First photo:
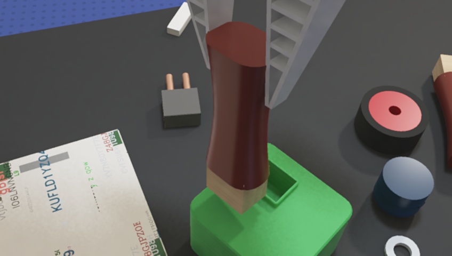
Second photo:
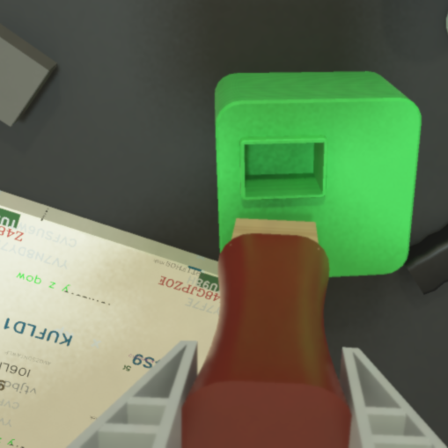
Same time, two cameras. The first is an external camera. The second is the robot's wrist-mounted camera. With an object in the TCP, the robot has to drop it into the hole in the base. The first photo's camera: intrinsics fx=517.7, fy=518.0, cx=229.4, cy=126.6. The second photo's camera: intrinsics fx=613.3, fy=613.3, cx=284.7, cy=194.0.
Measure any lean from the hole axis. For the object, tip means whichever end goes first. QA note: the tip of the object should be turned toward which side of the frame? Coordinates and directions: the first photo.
Left
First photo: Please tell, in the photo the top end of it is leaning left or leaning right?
left
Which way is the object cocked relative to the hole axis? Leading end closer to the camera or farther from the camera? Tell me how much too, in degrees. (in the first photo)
8 deg closer
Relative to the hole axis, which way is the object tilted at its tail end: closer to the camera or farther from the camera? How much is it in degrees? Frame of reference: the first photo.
8 deg farther
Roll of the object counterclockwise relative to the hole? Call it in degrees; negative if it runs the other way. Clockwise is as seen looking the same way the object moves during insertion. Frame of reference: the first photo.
-3
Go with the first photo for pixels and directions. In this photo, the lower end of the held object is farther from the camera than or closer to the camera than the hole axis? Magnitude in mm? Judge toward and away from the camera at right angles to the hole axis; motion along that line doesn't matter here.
17.2 mm closer
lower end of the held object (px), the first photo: [235, 192]
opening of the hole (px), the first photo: [268, 177]
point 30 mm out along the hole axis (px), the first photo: [275, 144]
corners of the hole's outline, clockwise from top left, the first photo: [240, 173], [261, 154], [297, 181], [276, 202]
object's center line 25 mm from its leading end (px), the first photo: [237, 158]
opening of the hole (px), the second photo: [284, 170]
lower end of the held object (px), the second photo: [274, 244]
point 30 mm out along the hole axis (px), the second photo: [296, 208]
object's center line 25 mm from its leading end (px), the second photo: [273, 278]
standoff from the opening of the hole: 7.3 mm
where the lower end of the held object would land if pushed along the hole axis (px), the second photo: [272, 234]
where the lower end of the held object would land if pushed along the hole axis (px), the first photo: [235, 199]
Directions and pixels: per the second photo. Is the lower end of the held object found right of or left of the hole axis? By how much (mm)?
9.0 mm left
